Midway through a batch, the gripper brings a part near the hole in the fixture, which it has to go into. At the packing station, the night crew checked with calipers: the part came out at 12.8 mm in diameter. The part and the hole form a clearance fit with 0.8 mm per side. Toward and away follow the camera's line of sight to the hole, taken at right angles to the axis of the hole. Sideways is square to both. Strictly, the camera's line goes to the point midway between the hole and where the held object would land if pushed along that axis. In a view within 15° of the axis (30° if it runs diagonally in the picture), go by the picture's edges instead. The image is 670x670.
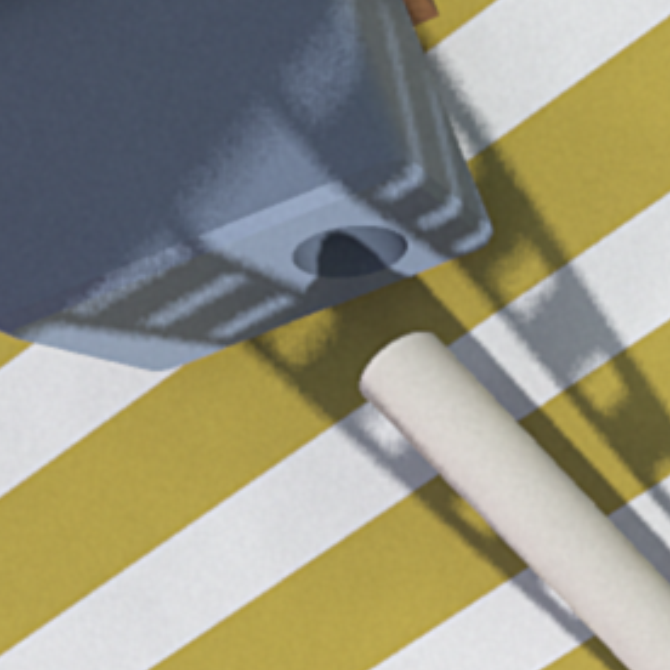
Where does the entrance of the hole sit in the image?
[351, 252]
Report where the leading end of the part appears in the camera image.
[400, 366]
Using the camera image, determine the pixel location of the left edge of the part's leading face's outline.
[362, 393]
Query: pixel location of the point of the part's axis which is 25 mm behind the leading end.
[532, 504]
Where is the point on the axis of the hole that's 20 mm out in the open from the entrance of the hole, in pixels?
[414, 400]
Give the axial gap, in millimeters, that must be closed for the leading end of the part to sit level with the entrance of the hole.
15.2 mm
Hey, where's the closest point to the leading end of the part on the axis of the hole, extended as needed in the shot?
[399, 365]
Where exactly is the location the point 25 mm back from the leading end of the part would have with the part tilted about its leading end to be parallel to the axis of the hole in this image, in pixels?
[474, 540]
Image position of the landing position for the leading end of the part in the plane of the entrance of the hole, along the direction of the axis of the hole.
[353, 254]
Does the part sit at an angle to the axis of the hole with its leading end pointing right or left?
Left
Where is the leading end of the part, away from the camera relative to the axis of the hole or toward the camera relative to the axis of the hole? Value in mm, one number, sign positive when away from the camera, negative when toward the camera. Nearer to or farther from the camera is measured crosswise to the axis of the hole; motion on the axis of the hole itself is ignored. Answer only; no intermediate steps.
0.4
